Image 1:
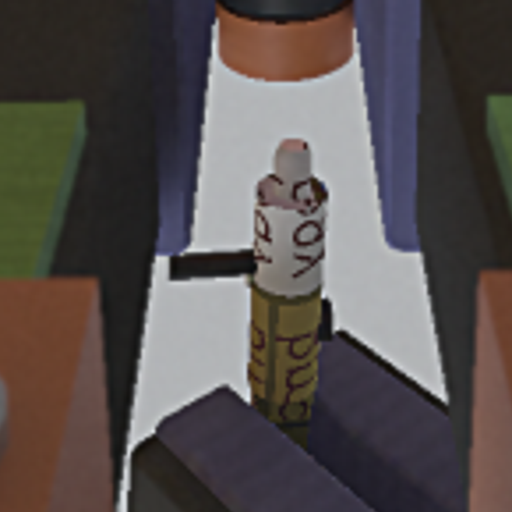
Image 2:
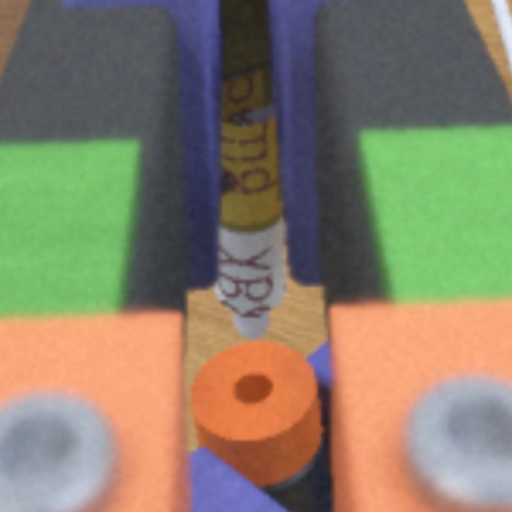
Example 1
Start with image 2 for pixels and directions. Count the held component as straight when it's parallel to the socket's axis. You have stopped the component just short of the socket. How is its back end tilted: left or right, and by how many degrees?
Right, 5°
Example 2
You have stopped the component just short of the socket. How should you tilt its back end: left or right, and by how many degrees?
Left, 5°
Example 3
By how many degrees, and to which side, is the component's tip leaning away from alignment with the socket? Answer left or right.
5 degrees, left
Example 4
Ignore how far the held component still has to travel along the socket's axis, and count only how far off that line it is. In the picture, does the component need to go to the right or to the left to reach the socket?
It needs to go to the left.
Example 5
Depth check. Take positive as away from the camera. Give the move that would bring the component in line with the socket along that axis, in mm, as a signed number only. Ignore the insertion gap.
+2
